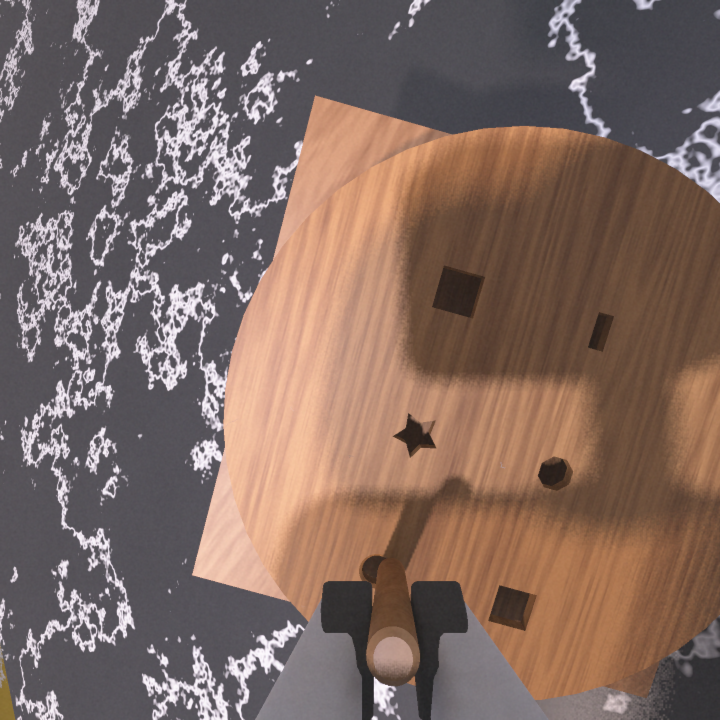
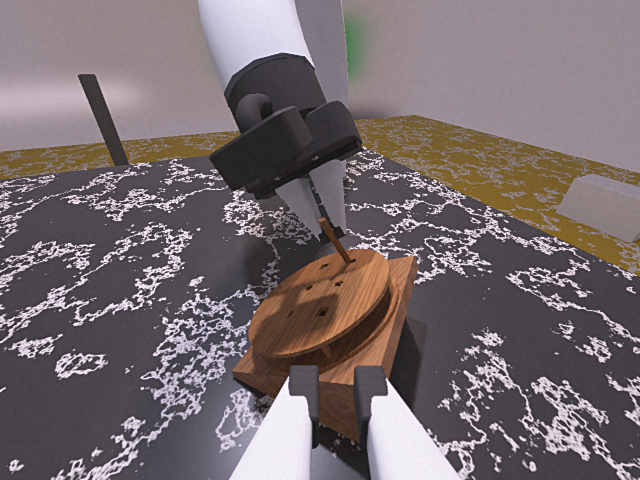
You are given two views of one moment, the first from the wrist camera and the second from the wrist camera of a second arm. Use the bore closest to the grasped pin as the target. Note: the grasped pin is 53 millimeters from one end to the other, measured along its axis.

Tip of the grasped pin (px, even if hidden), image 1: (391, 571)
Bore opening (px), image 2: (352, 261)
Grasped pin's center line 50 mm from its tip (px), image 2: (323, 222)
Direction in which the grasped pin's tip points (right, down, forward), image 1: [0.05, 0.24, 0.97]
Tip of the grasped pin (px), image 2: (348, 261)
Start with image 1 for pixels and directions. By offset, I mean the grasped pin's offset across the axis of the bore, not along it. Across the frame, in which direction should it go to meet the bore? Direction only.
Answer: left
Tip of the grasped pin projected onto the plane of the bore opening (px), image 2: (348, 262)
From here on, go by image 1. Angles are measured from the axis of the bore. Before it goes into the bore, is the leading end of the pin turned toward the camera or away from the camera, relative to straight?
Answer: away
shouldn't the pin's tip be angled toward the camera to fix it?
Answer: yes
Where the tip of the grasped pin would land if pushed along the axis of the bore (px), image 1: (391, 569)
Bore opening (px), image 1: (377, 571)
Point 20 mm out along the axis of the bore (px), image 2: (342, 242)
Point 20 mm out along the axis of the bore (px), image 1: (379, 629)
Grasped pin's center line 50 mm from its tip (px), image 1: (392, 649)
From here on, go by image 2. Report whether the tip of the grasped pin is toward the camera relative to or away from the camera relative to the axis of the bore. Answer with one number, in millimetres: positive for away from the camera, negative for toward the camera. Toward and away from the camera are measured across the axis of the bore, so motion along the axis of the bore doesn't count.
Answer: 0.6
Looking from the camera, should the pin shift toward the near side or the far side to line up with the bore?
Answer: Near side
